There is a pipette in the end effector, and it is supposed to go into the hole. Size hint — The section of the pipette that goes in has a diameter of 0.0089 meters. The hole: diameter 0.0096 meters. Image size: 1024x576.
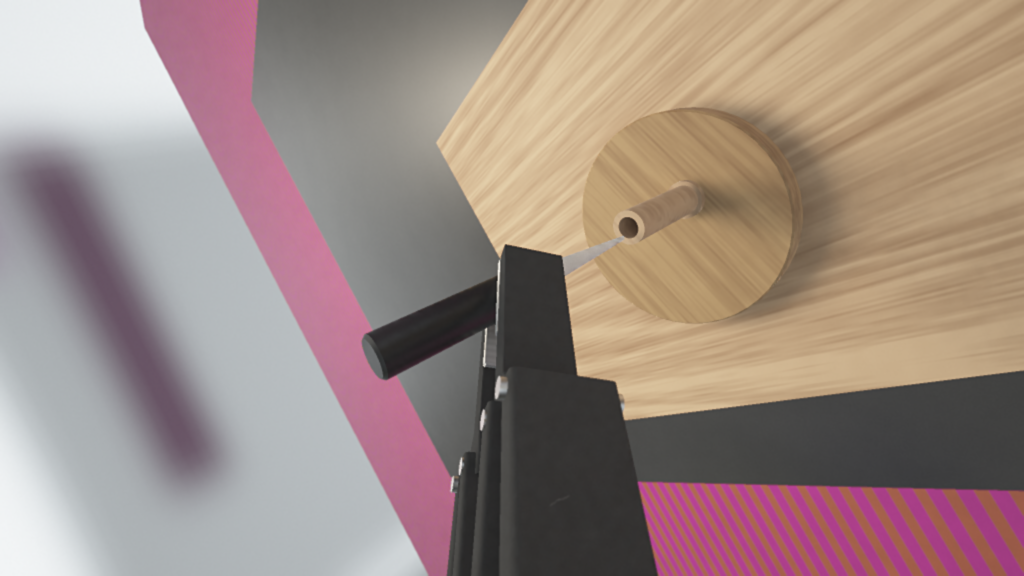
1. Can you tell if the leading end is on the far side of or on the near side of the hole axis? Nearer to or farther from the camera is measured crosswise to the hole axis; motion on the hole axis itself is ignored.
far side
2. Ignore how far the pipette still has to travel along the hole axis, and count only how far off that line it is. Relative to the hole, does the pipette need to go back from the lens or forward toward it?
Forward toward the lens, 2.2 mm.
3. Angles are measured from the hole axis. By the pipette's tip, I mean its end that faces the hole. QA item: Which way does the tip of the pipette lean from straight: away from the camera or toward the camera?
The tip leans 5° toward the camera.
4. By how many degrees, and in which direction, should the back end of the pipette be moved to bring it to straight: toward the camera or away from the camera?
5°, toward the camera
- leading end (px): (622,238)
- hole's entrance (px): (628,227)
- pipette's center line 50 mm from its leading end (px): (537,279)
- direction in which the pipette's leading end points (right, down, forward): [0.75, -0.35, 0.56]
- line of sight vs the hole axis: 34°
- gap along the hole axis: 3.7 mm
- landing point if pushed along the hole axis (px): (627,235)
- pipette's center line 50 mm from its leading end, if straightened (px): (546,277)
